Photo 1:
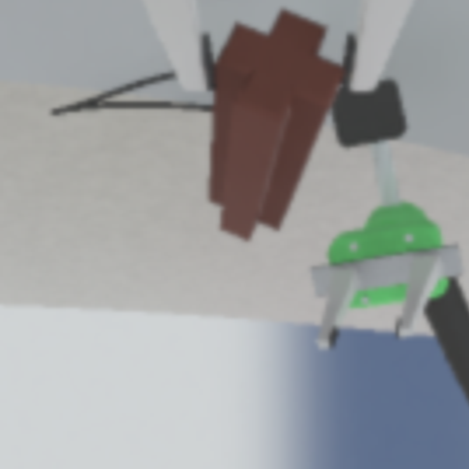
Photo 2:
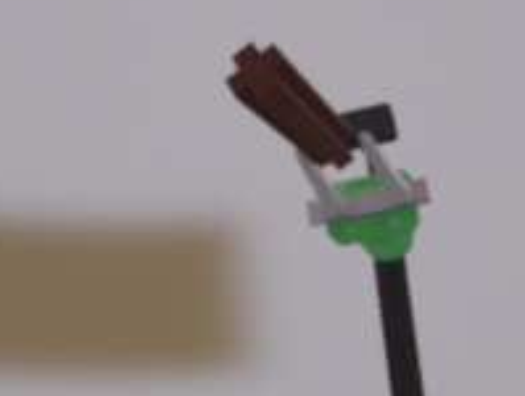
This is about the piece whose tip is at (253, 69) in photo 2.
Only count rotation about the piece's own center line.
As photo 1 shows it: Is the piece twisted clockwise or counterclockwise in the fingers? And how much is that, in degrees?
23.6° clockwise
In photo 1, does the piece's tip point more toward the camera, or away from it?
away
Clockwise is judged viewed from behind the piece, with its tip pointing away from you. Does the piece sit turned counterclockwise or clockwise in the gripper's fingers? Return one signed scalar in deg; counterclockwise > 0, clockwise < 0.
-23.6
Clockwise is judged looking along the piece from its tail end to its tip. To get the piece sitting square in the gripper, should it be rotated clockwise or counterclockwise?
counterclockwise
